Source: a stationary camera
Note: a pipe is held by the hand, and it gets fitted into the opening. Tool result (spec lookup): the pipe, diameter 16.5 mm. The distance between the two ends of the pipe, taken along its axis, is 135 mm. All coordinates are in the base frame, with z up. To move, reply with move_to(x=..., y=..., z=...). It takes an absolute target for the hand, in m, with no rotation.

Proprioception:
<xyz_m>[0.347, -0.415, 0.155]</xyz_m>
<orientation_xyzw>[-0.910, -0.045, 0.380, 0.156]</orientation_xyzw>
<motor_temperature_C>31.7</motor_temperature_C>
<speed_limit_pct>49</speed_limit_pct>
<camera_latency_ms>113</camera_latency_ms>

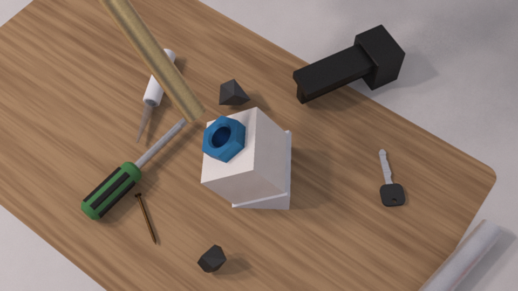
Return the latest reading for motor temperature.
31.7 C
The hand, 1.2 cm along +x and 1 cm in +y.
move_to(x=0.359, y=-0.405, z=0.155)
